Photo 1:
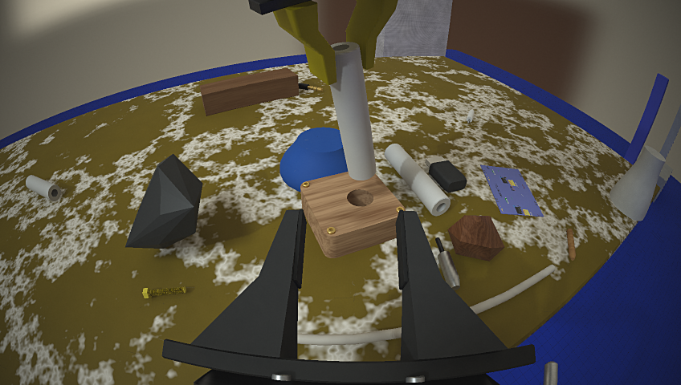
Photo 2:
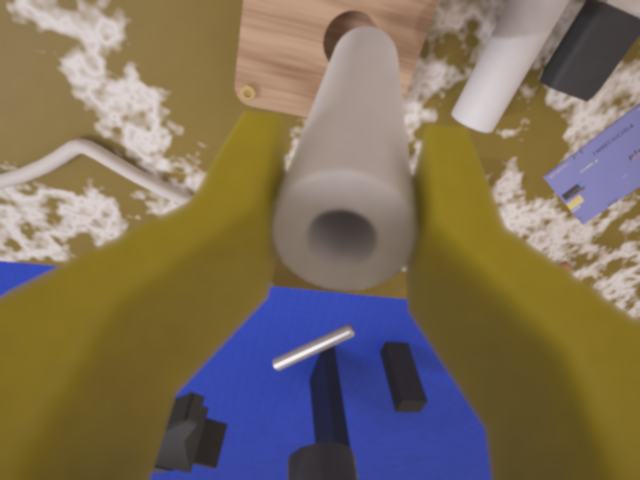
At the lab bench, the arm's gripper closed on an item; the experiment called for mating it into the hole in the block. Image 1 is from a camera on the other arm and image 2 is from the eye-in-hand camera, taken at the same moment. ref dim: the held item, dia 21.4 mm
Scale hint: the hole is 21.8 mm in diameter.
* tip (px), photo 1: [362, 170]
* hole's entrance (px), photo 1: [360, 197]
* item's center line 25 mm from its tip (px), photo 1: [358, 144]
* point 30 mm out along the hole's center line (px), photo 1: [362, 167]
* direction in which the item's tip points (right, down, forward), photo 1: [0.17, 0.68, 0.71]
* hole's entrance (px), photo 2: [351, 42]
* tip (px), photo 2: [364, 62]
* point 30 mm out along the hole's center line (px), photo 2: [366, 65]
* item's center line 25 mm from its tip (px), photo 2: [361, 85]
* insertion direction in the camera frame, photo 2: [-0.11, -0.63, 0.77]
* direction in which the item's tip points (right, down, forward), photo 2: [0.12, -0.61, 0.78]
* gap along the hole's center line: 26.9 mm
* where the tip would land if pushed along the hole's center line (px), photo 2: [351, 42]
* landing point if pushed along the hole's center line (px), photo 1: [360, 197]
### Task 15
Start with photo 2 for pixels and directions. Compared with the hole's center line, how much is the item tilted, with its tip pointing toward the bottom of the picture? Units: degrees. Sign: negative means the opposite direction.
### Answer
+1
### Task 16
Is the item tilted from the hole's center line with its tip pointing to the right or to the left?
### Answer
right
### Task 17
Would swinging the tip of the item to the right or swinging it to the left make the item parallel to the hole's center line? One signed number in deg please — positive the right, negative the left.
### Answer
-13
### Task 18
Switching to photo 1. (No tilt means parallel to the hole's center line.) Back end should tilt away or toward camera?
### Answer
away
